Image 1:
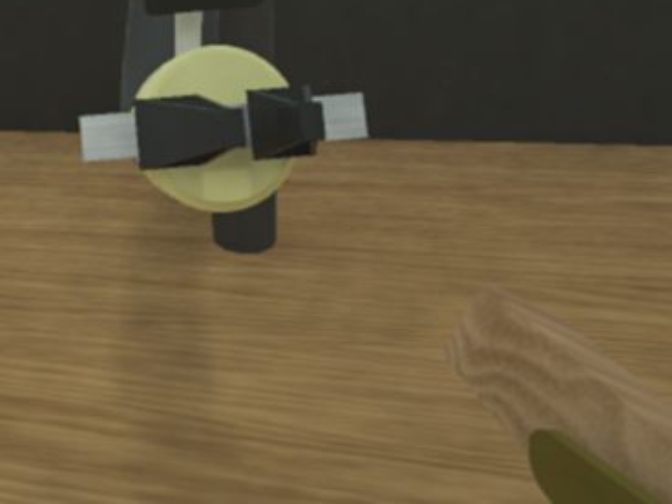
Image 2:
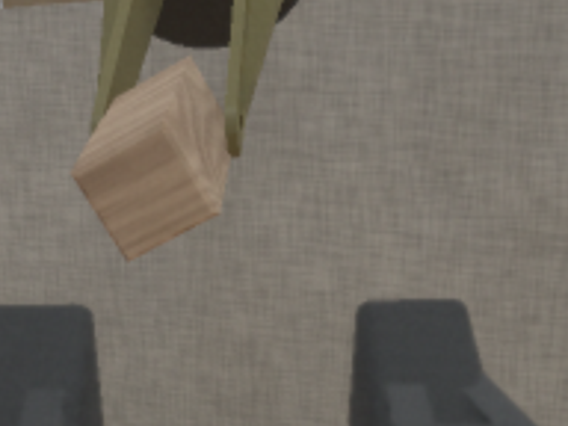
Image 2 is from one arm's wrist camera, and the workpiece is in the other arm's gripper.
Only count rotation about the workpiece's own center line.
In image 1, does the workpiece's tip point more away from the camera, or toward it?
Away

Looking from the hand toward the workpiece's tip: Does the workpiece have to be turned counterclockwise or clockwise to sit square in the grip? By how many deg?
25.3° counterclockwise
